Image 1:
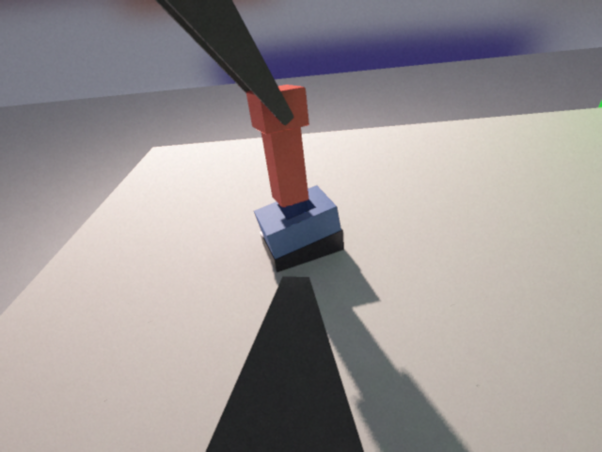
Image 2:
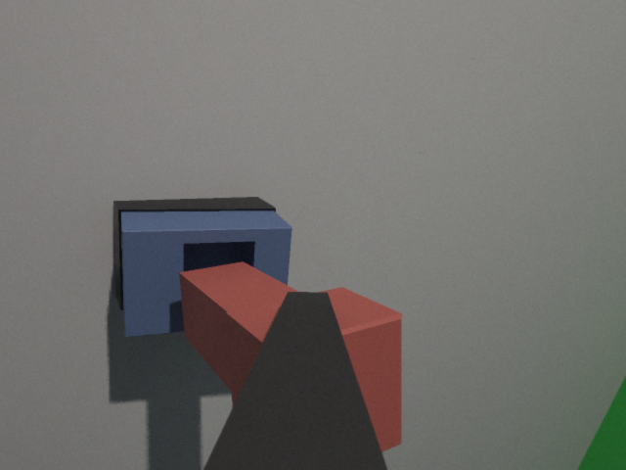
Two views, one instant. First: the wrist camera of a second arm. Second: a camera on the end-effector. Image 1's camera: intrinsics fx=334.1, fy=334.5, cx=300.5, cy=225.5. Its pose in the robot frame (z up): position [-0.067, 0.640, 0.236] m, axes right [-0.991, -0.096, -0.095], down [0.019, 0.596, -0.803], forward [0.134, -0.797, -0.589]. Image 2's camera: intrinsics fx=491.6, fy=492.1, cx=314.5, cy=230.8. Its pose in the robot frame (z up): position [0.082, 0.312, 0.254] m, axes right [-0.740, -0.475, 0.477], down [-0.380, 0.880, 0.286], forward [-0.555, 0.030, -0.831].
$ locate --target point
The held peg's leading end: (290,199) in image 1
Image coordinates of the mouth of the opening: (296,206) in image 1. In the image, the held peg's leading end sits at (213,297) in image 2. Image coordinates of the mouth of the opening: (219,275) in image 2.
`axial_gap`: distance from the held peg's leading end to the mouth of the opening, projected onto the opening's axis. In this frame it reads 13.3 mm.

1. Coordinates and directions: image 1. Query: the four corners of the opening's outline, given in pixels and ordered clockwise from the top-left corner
(276,204), (304,193), (316,207), (286,220)

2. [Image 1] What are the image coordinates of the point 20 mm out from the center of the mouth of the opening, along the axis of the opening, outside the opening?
(291,189)

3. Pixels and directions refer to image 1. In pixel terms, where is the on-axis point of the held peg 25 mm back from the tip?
(286,175)

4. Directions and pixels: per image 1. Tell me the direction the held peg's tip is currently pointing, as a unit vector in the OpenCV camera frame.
[0.12, 0.87, 0.47]

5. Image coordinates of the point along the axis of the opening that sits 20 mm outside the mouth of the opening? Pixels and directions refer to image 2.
(228,293)

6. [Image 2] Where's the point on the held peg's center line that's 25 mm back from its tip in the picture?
(235,315)

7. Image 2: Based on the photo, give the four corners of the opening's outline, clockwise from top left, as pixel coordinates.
(183,243), (255,241), (251,305), (182,310)

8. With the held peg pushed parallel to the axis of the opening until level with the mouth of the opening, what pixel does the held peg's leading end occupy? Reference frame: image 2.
(208,285)

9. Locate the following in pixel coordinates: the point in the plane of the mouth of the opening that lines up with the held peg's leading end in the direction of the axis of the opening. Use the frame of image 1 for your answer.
(293,210)

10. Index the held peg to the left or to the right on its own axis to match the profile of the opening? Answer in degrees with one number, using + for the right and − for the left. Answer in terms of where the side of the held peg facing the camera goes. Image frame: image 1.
-4

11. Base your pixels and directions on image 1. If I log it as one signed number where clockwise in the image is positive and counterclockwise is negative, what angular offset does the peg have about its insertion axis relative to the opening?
-4°

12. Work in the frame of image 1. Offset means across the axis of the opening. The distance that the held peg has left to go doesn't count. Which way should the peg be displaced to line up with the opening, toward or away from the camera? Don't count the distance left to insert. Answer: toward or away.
away

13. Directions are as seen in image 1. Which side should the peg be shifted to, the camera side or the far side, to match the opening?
The far side, 6 mm.

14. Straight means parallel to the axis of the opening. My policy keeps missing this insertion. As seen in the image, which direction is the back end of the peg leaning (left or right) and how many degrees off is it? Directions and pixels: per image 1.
Right, 7 degrees

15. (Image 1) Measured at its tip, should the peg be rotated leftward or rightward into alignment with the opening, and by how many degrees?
Rightward, 7°

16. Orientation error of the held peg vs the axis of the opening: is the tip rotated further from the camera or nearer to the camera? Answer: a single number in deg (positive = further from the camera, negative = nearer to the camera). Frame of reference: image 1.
-9

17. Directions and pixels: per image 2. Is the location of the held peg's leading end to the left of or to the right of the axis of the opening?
Left

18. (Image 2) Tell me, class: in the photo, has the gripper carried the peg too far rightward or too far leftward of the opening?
It has carried it too far leftward.
